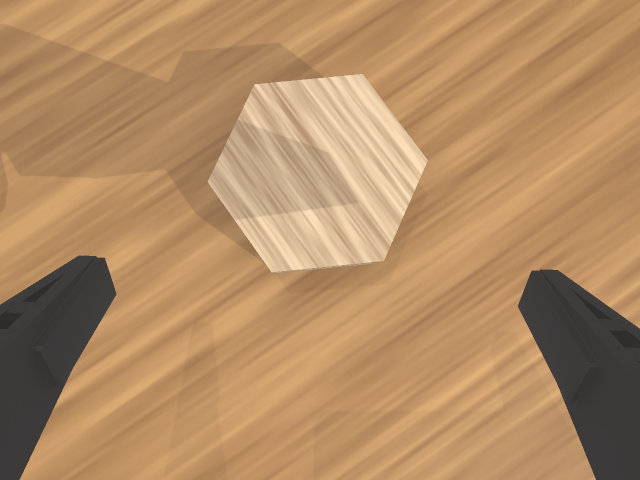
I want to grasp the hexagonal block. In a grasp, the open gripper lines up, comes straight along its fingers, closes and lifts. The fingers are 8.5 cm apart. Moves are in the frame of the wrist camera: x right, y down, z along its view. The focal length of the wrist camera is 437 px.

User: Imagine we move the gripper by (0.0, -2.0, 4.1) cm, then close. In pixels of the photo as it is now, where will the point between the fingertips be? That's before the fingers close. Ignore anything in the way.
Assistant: (318, 202)

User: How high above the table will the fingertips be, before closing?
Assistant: 1.0 cm

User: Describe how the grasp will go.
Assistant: It's held firmly, and lifts cleanly.

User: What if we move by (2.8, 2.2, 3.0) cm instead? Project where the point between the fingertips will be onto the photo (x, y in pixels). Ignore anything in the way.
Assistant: (419, 351)

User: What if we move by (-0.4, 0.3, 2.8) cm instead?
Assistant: (302, 282)
